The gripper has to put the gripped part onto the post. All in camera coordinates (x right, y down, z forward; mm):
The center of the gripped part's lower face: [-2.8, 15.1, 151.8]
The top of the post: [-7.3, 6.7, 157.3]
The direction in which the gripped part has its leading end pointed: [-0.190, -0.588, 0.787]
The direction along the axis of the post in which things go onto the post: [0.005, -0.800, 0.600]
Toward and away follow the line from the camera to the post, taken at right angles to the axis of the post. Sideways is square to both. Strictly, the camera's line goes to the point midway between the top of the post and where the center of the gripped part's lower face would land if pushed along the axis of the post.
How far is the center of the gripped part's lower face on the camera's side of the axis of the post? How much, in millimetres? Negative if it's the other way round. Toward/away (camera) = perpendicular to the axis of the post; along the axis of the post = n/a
0
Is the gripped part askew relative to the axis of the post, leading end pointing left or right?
Left
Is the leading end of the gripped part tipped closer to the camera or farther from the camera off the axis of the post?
Farther
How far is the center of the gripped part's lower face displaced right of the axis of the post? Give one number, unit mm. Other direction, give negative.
5
